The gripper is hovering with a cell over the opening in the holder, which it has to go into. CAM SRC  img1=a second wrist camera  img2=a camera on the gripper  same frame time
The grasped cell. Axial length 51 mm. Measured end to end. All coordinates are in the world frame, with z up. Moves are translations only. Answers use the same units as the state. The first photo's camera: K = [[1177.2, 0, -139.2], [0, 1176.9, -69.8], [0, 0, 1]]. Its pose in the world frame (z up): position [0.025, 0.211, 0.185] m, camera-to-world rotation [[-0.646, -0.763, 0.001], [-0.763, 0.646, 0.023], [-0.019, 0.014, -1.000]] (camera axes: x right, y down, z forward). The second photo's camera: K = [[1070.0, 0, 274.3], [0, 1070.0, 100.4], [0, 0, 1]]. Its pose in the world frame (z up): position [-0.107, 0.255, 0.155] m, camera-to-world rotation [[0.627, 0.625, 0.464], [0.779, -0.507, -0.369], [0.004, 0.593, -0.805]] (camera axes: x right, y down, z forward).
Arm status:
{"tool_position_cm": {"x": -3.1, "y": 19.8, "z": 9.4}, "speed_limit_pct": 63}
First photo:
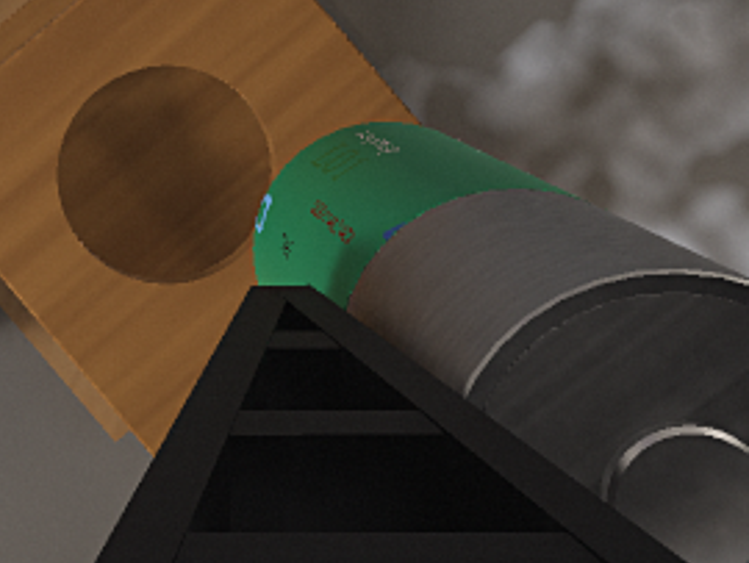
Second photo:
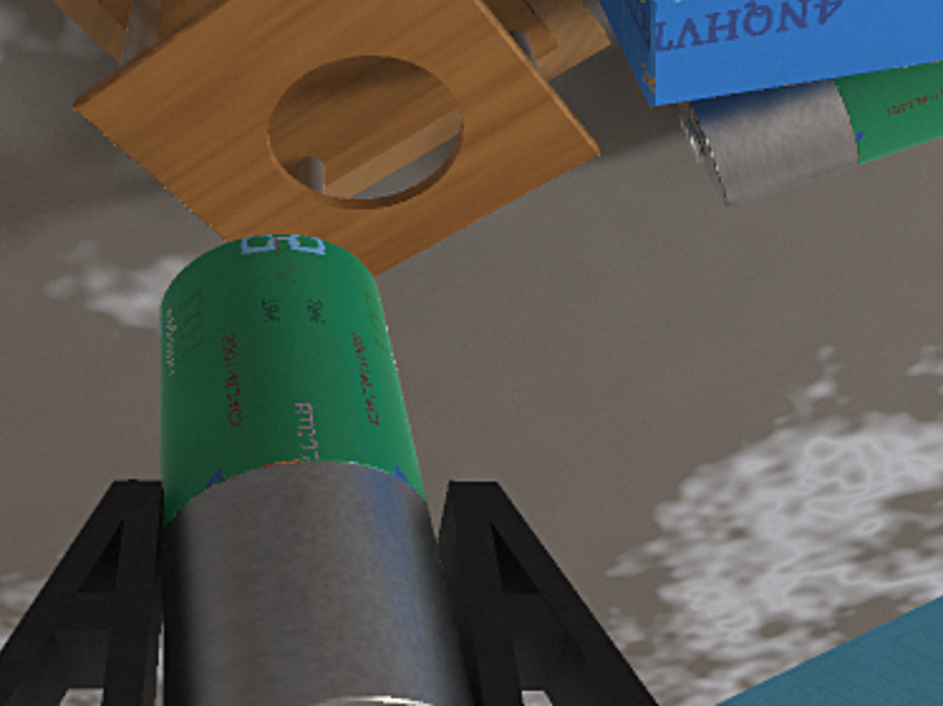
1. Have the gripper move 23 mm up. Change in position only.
{"x": 0.0, "y": 0.0, "z": 2.3}

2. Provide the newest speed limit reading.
63%
